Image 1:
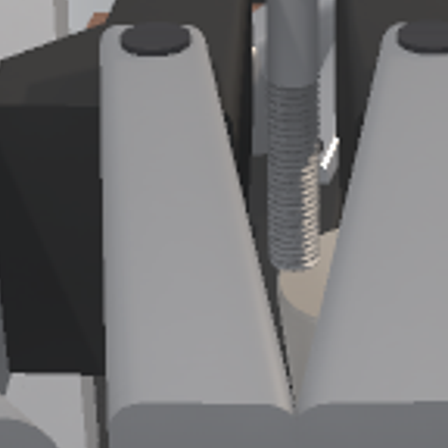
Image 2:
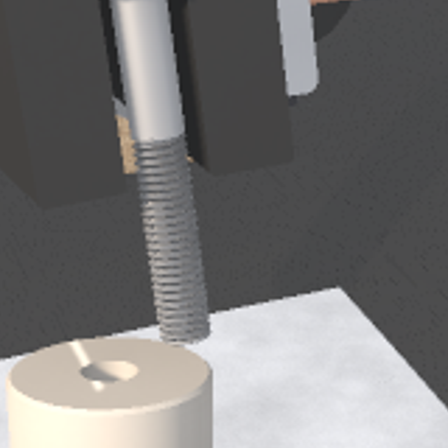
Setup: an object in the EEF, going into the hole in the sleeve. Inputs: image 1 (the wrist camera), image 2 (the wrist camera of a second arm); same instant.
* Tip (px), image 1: (294, 259)
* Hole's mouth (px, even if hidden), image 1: (373, 269)
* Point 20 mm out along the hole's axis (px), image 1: (351, 87)
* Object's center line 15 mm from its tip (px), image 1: (293, 121)
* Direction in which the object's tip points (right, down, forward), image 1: [0.01, 0.95, 0.31]
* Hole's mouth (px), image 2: (109, 371)
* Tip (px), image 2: (185, 335)
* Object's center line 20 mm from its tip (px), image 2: (157, 130)
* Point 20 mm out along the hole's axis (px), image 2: (101, 161)
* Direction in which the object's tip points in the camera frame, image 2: [0.14, 0.86, 0.50]
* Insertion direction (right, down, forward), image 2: [0.03, 0.88, 0.47]
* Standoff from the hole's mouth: 2.5 mm
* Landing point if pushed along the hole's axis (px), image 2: (186, 360)
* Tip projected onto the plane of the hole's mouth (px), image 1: (297, 281)
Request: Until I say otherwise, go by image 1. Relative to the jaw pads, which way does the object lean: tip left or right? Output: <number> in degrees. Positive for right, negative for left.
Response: 0
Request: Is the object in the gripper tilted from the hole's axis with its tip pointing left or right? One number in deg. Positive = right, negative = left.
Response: -7
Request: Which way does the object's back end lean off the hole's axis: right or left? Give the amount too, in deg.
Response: 7 degrees right
